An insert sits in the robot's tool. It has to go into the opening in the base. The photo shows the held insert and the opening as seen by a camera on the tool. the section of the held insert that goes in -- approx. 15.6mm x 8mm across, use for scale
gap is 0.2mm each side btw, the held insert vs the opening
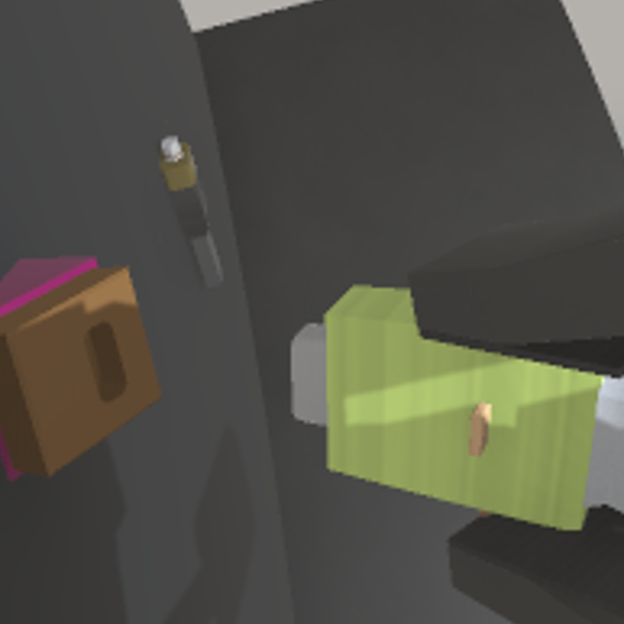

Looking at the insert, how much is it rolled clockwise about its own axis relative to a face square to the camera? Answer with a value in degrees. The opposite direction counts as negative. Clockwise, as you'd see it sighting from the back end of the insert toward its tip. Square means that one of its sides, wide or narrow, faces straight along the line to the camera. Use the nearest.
-31
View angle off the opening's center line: 46°
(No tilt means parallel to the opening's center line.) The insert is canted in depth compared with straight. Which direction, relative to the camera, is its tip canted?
Toward the camera
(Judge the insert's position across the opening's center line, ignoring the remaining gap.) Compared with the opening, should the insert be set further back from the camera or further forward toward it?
Further back
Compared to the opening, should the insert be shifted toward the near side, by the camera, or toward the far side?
Toward the far side, 5.0 mm.
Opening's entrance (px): (106, 362)
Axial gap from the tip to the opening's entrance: 48.9 mm
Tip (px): (302, 371)
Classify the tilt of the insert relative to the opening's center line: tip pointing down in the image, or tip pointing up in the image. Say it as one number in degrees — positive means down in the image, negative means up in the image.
-7
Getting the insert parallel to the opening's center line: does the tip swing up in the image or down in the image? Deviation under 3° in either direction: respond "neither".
Down
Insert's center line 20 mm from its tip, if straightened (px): (412, 374)
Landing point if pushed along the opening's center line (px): (88, 360)
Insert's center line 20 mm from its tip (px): (418, 391)
